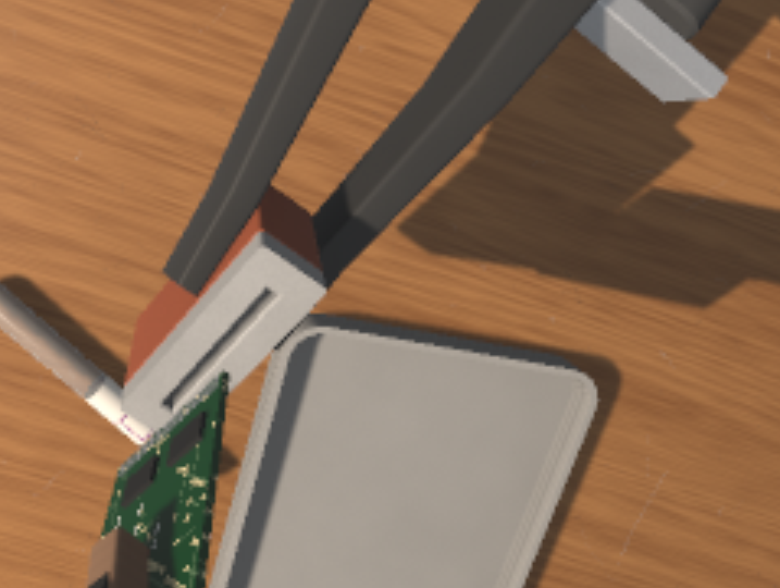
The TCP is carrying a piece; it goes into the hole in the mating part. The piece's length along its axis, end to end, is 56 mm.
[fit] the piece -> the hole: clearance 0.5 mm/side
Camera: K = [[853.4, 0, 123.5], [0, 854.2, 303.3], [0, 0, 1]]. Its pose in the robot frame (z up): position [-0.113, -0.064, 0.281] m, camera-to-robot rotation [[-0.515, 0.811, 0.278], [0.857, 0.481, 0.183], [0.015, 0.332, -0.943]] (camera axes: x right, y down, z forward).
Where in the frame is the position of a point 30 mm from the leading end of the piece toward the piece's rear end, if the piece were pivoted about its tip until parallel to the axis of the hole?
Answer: [160, 534]
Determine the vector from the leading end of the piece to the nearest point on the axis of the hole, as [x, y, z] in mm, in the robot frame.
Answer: [-12.1, 2.3, 2.7]
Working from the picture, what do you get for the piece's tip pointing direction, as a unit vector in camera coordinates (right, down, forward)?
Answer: [0.17, -0.52, 0.84]
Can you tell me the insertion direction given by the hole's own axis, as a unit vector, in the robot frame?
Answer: [-0.21, 0.02, -0.98]
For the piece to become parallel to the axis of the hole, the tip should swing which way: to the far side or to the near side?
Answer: far side
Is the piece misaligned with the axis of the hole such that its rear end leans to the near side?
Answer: no
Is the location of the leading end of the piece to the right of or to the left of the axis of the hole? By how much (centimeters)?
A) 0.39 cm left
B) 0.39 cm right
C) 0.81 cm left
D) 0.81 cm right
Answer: C
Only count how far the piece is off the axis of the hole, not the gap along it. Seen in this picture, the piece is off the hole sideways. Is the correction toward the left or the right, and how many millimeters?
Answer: Toward the right, 8.1 mm
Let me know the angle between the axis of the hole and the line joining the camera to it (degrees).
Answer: 33 deg
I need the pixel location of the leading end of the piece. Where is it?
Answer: [171, 423]
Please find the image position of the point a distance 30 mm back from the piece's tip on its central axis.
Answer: [148, 538]
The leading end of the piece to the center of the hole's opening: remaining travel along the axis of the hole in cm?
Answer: 1.15 cm
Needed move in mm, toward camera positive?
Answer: 9.6 mm
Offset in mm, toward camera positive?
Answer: -9.6 mm
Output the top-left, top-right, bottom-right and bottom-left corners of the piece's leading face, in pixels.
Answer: [118, 467], [223, 369], [230, 374], [124, 471]
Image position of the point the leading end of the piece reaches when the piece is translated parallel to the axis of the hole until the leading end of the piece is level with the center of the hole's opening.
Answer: [175, 389]
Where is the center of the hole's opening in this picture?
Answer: [217, 353]
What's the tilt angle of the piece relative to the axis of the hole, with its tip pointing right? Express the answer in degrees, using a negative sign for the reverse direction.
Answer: +4
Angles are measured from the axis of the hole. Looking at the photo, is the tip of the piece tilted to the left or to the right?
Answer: To the right.
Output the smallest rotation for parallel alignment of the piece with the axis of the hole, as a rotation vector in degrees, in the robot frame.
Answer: [-2, -4, 0]
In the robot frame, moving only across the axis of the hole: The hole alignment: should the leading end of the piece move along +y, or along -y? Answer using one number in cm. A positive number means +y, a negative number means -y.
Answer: +0.23
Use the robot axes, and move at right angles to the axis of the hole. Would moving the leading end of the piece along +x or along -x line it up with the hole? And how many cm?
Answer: -x, 1.21 cm
